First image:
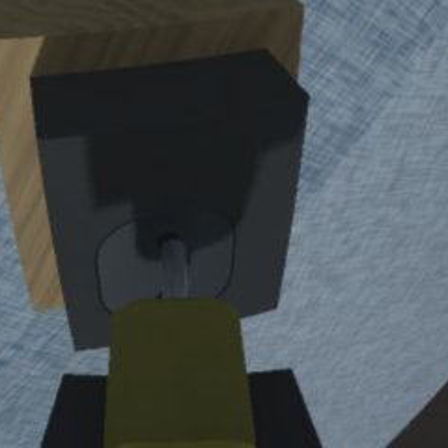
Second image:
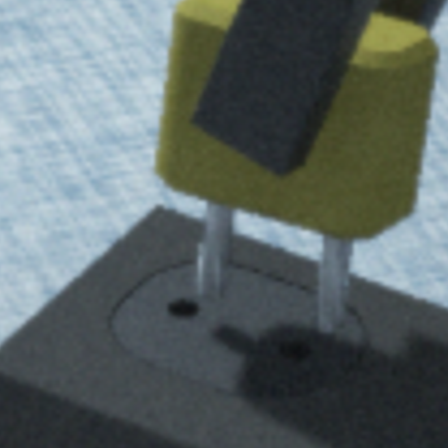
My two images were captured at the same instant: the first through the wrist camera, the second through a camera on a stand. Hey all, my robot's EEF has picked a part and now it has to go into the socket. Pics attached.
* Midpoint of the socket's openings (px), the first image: [167, 269]
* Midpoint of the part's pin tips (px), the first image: [174, 273]
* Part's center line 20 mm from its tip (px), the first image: [177, 356]
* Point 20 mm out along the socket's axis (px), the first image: [196, 341]
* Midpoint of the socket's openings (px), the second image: [239, 329]
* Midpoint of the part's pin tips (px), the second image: [267, 312]
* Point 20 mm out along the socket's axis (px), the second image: [246, 219]
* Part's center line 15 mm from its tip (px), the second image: [280, 218]
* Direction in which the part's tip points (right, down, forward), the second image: [-0.18, 0.93, 0.33]
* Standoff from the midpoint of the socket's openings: 5.0 mm
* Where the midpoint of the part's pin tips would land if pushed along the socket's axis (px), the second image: [265, 339]
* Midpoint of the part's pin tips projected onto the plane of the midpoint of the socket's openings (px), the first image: [168, 256]
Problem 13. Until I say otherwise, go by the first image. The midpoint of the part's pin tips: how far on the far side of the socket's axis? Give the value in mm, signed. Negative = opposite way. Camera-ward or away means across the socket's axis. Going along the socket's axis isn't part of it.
-4.3
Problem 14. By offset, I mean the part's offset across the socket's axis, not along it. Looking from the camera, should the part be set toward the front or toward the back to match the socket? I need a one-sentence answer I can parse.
It should be set toward the back.
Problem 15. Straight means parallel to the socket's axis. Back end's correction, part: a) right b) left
a
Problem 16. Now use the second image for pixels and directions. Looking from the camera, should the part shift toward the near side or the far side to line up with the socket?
Far side
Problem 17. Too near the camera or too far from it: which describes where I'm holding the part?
Too near the camera.
